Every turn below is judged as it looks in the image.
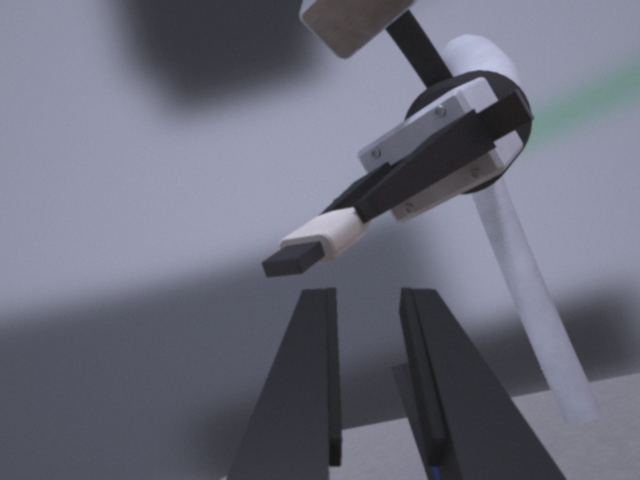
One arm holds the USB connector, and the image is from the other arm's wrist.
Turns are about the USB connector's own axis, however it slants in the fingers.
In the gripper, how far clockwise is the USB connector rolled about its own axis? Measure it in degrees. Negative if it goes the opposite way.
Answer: +16
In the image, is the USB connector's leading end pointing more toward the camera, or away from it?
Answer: Toward
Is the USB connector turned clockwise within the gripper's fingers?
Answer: Yes
